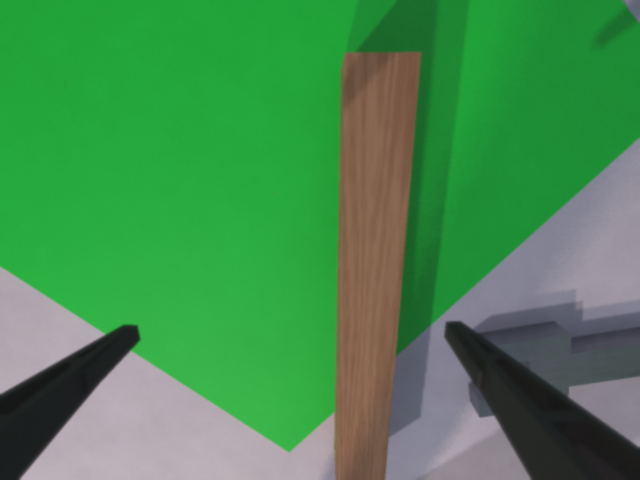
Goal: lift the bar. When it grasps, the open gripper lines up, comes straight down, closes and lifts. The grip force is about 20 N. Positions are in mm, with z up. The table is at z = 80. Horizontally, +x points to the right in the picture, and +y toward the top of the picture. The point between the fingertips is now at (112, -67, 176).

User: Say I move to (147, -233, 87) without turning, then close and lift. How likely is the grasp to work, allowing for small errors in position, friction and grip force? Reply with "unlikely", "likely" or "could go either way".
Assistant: could go either way

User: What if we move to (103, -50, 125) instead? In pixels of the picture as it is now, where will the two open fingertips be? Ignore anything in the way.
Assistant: (179, 232) and (383, 229)

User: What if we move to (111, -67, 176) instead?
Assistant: (133, 332) and (438, 328)

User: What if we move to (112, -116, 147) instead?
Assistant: (196, 391) and (403, 389)

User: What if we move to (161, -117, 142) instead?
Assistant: (310, 386) and (512, 384)

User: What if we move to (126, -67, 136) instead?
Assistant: (225, 277) and (439, 274)

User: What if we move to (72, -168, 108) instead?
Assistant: (165, 413) and (314, 412)

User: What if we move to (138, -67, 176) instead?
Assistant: (225, 332) and (531, 329)

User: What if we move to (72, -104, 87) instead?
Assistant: (167, 300) and (315, 298)
